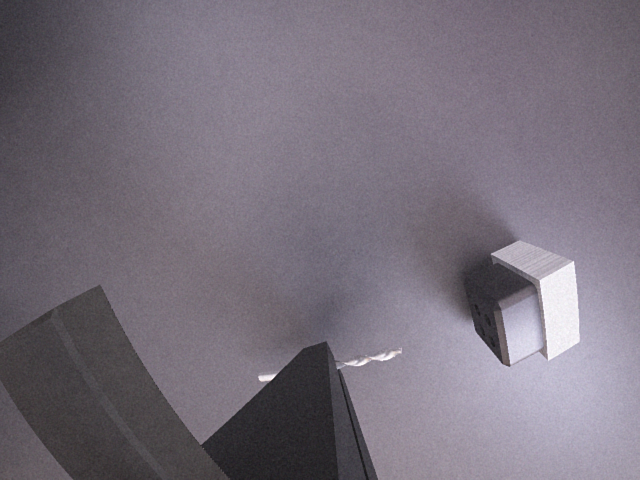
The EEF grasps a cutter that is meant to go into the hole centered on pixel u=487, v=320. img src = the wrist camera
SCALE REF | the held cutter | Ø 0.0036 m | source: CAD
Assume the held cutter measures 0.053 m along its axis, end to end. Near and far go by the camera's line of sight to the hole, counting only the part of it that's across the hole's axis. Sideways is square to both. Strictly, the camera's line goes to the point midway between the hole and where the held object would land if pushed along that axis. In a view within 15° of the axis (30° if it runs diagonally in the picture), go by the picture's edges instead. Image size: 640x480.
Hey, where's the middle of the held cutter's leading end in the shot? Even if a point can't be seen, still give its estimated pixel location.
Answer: (401, 350)
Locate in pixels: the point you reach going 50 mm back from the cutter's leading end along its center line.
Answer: (266, 376)
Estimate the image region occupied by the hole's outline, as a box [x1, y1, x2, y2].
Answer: [484, 313, 490, 326]
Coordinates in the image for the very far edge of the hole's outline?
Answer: (486, 320)
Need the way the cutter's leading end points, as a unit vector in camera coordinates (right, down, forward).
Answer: [0.89, -0.31, -0.33]
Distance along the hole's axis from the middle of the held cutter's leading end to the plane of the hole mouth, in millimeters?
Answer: 28.0 mm
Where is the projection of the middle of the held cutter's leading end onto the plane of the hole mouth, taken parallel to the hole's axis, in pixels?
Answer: (483, 315)
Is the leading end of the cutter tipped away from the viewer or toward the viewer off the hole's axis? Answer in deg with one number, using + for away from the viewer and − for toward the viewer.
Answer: -10
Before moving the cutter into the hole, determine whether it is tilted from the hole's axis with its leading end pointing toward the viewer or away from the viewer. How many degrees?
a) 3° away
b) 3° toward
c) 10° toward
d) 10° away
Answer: c
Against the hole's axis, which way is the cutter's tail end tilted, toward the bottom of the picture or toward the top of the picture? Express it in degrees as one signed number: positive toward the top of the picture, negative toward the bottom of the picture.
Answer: 7
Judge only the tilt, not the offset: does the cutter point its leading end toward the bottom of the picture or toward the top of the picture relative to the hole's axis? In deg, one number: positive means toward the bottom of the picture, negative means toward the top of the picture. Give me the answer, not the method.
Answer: 7
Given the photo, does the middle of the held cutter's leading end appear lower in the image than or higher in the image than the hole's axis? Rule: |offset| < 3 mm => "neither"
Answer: neither
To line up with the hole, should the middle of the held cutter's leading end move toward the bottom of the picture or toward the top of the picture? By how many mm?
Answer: Down, 1.9 mm
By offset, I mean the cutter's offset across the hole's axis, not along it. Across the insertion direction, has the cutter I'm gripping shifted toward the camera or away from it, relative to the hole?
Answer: It has shifted away from the camera.
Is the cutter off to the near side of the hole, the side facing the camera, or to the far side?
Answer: far
